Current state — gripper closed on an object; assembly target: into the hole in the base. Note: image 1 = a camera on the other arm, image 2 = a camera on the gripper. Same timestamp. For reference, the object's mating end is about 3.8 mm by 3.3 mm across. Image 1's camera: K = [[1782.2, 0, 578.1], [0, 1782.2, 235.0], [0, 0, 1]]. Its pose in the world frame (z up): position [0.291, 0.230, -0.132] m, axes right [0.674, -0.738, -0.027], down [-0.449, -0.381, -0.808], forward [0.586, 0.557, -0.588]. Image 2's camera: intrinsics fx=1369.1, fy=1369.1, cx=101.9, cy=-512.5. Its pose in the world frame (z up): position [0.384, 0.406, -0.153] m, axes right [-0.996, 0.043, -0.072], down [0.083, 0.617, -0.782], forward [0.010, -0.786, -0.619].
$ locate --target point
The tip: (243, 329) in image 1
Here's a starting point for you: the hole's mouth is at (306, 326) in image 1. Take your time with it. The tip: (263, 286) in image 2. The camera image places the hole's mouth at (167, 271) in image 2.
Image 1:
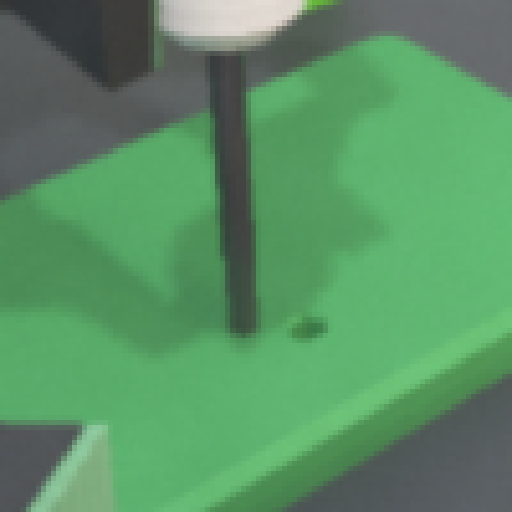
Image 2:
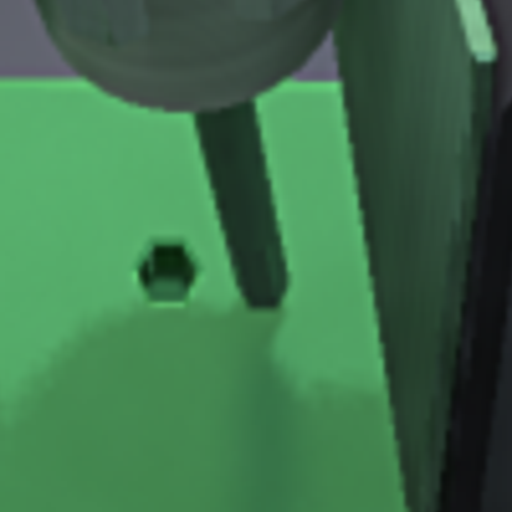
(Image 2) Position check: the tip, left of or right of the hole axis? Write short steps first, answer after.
Tip at (263, 286), hole at (167, 271)
Gap along the axis ≈ 2.5 mm
Pushed straight in, it lands at (263, 301)
Its miss has a component of 94.3 px right
Scale that way ≈ 13.92 px/mm
Offset = 94.3 / 13.92 = 6.8 mm
Final answer: right
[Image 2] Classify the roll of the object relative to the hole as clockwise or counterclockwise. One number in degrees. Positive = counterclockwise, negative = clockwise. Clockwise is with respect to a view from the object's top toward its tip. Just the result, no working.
0
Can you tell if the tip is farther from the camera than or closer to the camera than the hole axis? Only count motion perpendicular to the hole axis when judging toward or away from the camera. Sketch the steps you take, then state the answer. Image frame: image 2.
Image 2: tip at (263, 286), hole at (167, 271)
Image 1: tip at (243, 329), hole at (306, 326)
Let g be the gap along the axis, d the offset away from image 2's camera, and s the offset to the right in image 2
s ≈ 6.8 mm
In image 2 it looks -1.5 mm out along the axis: 0.37 g + 0.92 d - 0.07 s = -1.5
In image 1 it looks 0.8 mm out along the axis: 0.79 g - 0.52 d - 0.33 s = 0.8
Solving: g = 2.5 mm, d = -2.1 mm
Final answer: closer
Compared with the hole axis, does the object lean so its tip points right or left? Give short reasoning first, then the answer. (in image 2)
Tip at (263, 286)
30 mm back along its center line: (213, 62)
If it were straight, that would be at (264, 62)
The difference has a component of 50.7 px left
At about 17.68 px/mm, that's 50.7 / 17.68 = 2.9 mm
Its top leans asin(2.9 / 30) = 6° that way, so its tip points right
Final answer: right
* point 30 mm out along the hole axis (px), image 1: (272, 103)
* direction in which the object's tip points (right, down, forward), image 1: [-0.05, 0.84, 0.54]
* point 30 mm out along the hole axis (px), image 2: (146, 54)
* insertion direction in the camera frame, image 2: [0.07, 0.78, 0.62]
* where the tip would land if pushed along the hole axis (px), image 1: (247, 346)
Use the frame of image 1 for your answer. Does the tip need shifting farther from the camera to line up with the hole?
yes
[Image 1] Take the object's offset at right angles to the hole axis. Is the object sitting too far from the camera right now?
No
